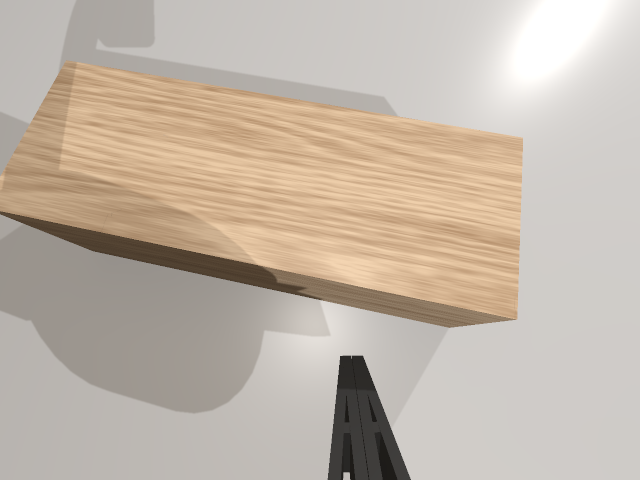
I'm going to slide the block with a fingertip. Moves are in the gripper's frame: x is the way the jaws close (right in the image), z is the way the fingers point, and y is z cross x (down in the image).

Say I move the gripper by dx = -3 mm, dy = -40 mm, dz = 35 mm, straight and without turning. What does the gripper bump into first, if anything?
The block
